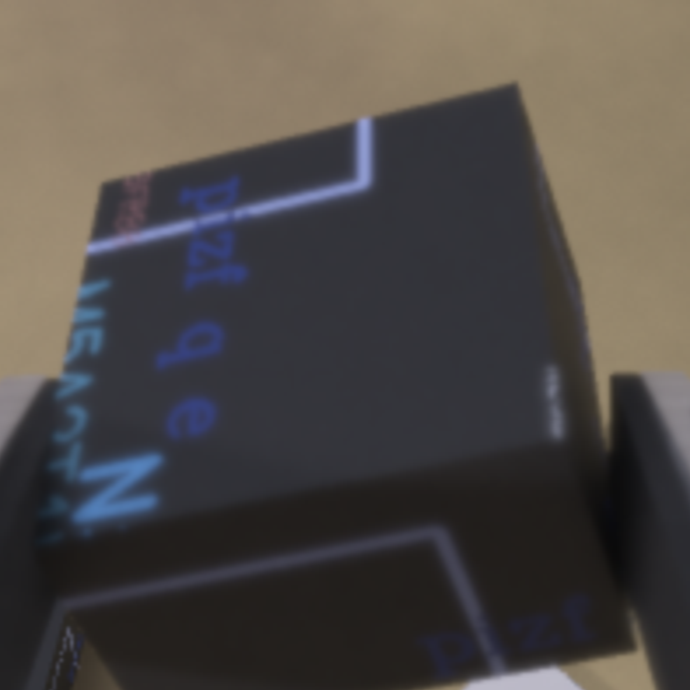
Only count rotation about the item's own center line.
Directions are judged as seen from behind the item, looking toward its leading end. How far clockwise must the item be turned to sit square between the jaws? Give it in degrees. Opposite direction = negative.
16

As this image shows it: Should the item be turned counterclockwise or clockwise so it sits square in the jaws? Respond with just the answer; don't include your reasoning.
clockwise
